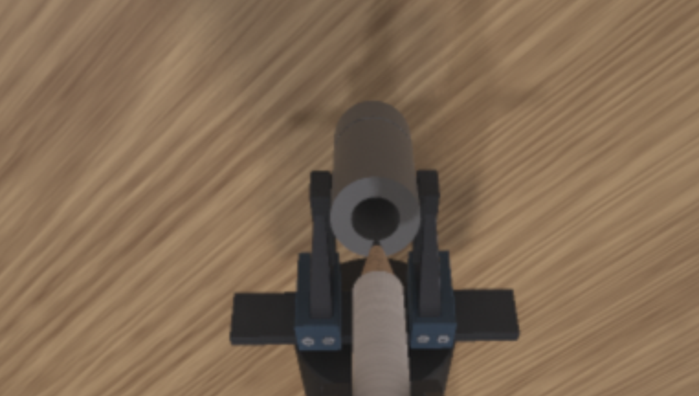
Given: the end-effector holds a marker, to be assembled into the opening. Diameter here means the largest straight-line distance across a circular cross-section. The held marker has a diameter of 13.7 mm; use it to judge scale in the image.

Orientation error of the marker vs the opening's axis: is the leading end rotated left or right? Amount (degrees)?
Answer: 0.2° right
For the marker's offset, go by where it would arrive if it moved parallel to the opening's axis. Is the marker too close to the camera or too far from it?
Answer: Too far
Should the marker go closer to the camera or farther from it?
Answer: Closer
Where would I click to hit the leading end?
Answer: (376, 239)
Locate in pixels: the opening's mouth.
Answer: (375, 219)
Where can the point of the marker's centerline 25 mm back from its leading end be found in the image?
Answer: (378, 292)
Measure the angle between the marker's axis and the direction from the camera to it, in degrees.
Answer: 34.3
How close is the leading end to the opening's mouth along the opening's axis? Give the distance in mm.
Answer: 8.1 mm
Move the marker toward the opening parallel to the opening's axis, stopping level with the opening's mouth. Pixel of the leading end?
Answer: (375, 224)
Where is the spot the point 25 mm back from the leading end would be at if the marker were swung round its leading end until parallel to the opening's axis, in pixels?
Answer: (378, 292)
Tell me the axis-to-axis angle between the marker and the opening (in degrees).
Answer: 0.2
